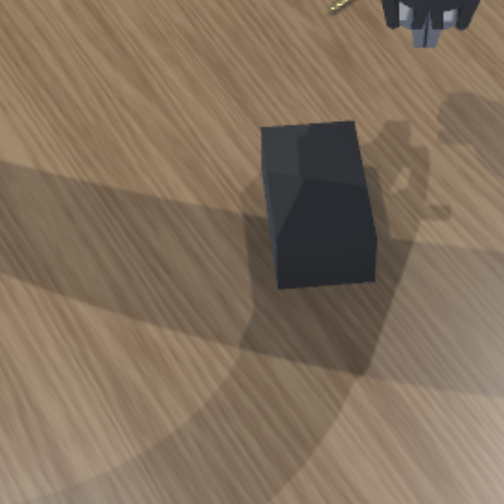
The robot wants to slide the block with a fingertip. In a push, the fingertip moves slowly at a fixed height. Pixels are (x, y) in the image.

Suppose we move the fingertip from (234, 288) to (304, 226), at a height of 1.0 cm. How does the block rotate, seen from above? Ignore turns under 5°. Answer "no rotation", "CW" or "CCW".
CCW
